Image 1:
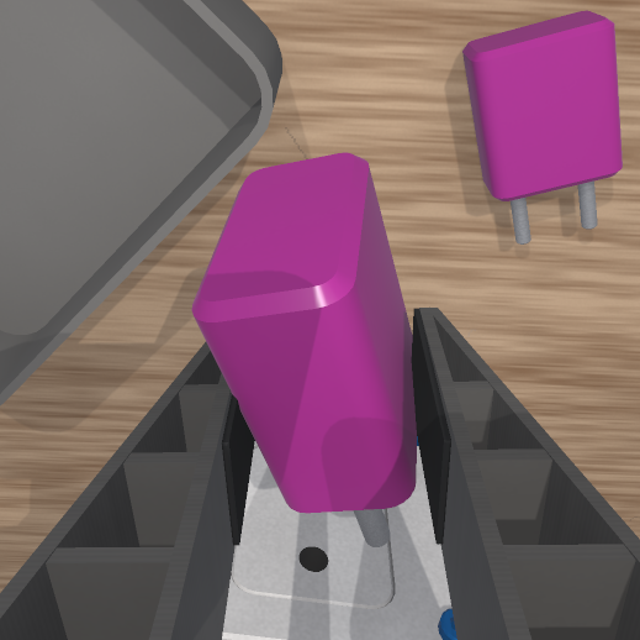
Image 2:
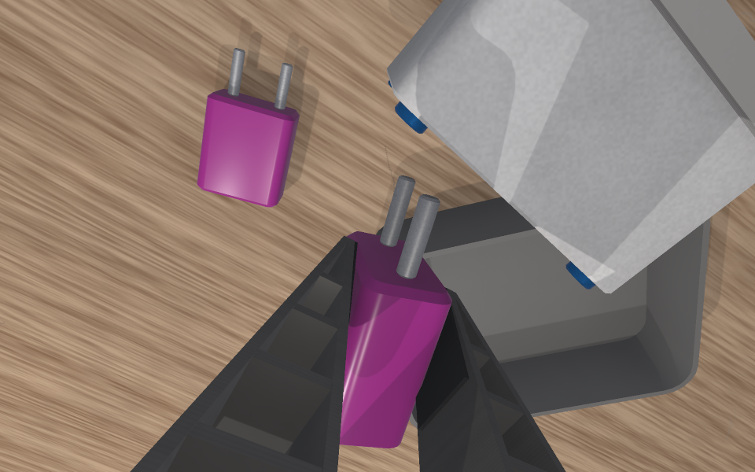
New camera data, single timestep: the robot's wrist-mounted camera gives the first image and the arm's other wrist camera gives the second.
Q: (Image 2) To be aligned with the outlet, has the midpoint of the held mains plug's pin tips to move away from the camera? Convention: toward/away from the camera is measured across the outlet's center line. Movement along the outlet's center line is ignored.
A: Yes
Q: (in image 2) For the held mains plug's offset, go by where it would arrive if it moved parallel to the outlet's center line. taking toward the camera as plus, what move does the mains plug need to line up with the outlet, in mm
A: -6 mm
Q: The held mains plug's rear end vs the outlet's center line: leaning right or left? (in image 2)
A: Right
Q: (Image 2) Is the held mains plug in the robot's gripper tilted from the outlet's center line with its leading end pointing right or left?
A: Left
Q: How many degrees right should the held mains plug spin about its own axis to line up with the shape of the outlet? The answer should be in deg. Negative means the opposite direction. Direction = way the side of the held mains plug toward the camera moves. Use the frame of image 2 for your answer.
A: -7
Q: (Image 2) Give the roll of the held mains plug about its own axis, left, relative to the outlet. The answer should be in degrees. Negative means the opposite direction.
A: -7
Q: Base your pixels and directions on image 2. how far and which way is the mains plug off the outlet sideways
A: 9 mm left
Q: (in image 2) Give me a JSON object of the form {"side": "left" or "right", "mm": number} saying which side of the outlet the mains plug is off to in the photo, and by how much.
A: {"side": "left", "mm": 9}
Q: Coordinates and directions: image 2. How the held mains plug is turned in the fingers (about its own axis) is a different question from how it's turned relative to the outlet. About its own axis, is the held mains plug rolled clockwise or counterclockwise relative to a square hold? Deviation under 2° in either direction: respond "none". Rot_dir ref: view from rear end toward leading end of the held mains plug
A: Clockwise
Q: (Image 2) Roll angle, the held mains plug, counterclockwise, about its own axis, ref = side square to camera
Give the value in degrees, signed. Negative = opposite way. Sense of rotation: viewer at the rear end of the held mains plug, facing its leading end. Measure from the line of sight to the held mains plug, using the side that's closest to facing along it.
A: -19
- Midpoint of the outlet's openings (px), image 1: [314, 516]
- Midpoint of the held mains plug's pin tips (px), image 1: [380, 488]
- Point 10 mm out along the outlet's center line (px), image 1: [323, 478]
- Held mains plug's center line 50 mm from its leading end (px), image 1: [302, 267]
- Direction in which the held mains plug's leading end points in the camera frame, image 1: [0.27, 0.78, 0.57]
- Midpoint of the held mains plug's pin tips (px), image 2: [418, 186]
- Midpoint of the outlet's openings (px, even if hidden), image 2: [486, 172]
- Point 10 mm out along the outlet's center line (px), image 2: [454, 203]
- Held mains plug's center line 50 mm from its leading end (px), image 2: [360, 373]
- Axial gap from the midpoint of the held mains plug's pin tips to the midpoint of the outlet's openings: 1.2 cm
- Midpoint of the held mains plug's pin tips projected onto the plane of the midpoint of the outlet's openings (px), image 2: [457, 145]
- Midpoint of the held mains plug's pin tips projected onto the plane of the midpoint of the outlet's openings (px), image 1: [366, 534]
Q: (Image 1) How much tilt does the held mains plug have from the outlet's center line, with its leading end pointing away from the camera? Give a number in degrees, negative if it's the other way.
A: 14
